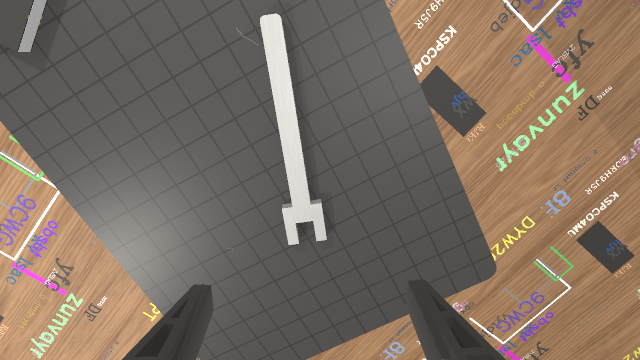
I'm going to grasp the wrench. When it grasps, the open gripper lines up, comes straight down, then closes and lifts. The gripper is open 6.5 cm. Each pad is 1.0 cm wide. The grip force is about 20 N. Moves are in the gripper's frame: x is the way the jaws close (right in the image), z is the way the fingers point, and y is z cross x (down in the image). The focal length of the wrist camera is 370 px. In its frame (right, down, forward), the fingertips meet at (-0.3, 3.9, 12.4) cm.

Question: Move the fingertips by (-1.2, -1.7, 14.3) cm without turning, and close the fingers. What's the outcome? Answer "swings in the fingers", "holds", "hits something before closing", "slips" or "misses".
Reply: holds

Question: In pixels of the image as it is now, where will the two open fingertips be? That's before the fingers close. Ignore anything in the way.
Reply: (243, 144) and (338, 143)

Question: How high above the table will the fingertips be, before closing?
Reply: 0.3 cm
